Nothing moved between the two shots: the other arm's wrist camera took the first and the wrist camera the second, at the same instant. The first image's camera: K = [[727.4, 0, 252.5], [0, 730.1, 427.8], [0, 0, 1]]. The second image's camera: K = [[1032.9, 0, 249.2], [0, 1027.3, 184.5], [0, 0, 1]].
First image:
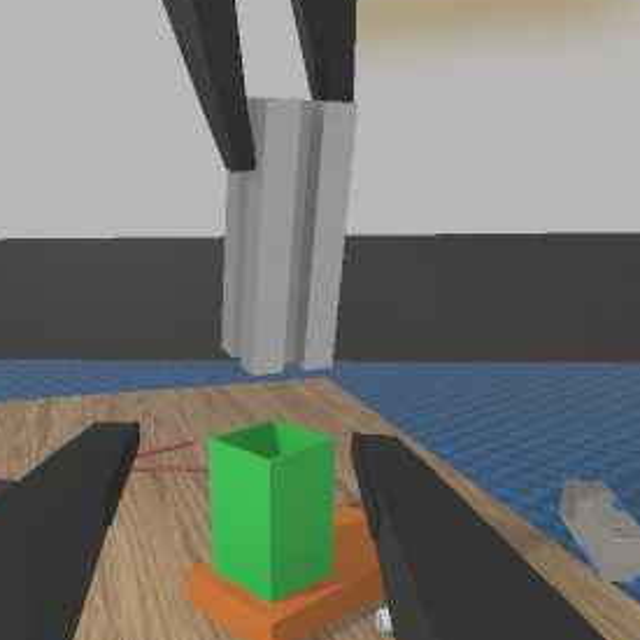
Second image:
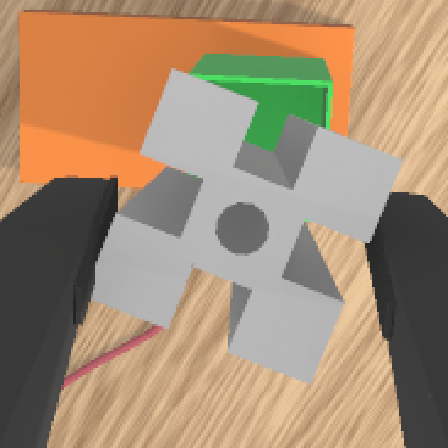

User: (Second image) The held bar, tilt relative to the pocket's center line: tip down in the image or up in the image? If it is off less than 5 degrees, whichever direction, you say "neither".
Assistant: down

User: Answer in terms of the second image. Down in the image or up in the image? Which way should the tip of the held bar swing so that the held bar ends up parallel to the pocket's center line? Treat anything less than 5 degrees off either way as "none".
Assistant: up

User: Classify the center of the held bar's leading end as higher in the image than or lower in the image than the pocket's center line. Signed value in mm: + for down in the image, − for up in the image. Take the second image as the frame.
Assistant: -0.1

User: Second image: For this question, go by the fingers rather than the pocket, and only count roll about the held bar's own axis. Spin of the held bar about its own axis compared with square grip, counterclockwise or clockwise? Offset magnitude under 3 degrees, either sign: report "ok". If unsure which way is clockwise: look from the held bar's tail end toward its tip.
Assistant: clockwise

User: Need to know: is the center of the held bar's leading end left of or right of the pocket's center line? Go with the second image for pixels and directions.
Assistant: left

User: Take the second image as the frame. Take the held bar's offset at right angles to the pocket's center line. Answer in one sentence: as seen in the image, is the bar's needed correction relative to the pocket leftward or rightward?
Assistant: Its needed correction is rightward.

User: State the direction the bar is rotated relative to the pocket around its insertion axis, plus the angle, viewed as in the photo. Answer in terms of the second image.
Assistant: clockwise, 19°
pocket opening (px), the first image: (271, 438)
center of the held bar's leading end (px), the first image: (275, 357)
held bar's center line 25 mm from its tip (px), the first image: (279, 288)
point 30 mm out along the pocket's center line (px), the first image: (271, 358)
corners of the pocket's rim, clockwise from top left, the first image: (213, 438), (273, 420), (330, 438), (269, 459)
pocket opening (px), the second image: (256, 149)
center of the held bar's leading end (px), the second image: (243, 175)
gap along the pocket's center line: 30.2 mm
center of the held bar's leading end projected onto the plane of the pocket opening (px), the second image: (248, 148)
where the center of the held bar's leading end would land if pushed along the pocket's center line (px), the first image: (275, 437)

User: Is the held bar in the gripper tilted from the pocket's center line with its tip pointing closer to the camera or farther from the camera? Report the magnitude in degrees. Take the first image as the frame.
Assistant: 7 degrees farther

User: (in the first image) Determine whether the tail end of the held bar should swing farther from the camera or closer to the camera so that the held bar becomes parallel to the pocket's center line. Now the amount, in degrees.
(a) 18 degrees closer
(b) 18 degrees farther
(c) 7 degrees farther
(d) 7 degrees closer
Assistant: c
